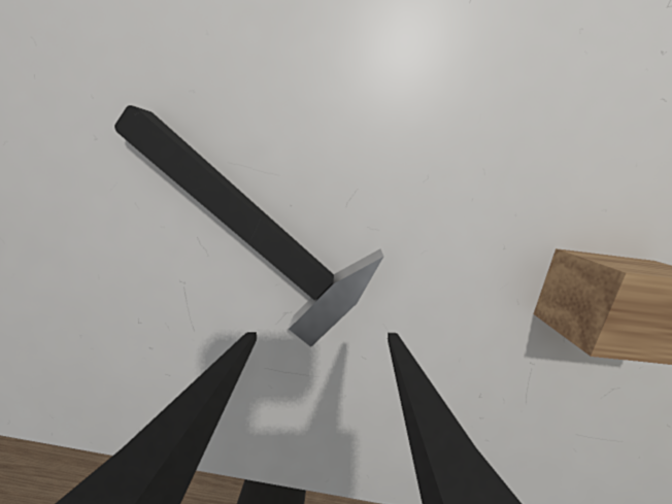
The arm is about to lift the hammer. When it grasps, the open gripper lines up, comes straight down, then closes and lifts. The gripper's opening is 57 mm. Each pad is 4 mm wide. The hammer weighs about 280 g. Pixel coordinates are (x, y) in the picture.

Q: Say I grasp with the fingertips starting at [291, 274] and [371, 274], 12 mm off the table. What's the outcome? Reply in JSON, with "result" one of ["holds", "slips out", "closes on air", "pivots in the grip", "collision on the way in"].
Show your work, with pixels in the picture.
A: Way in: a finger hits the hammer at [285, 273].
Answer: {"result": "collision on the way in"}
